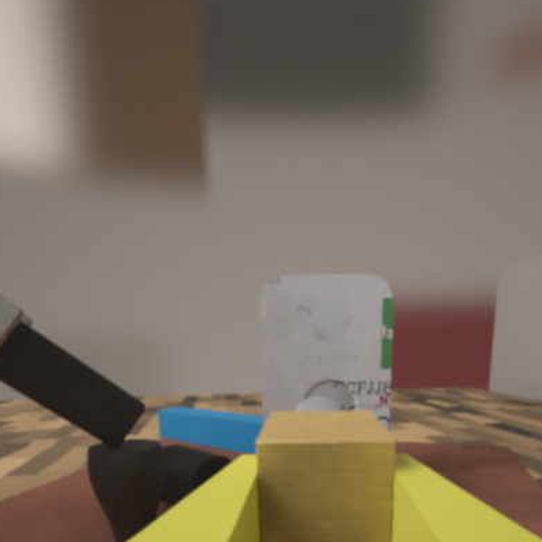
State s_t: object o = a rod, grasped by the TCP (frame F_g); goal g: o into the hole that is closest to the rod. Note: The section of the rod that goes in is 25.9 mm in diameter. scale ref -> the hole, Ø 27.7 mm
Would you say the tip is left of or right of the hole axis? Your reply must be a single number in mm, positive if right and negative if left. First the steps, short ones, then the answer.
Tip at (318, 423), hole at (330, 407)
Gap along the axis ≈ 46.8 mm
Pushed straight in, it lands at (317, 409)
Its miss has a component of 13.7 px left
Scale that way ≈ 1.78 px/mm
Offset = 13.7 / 1.78 = 7.7 mm
Final answer: -7.7
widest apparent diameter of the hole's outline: 49 px
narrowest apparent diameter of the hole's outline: 48 px
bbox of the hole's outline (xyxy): [306, 383, 355, 431]
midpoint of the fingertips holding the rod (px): (323, 480)
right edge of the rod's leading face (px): (343, 423)
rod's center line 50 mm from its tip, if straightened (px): (320, 446)
